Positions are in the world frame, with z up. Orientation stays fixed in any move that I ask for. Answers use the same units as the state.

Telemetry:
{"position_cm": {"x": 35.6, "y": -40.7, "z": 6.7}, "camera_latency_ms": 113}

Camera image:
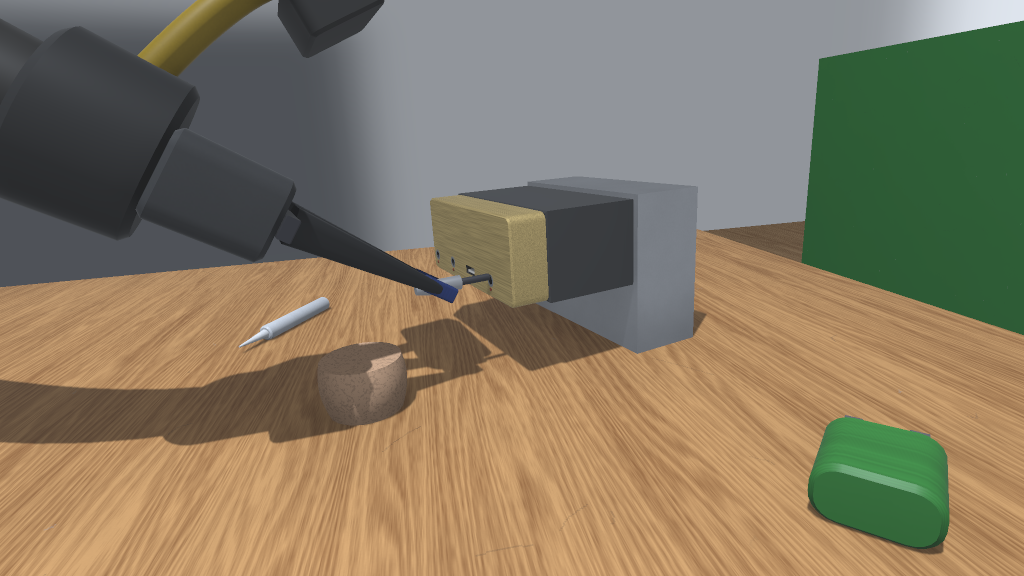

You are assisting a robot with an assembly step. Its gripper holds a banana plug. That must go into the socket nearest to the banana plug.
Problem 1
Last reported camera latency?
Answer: 113 ms
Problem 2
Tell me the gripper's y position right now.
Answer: -40.7 cm
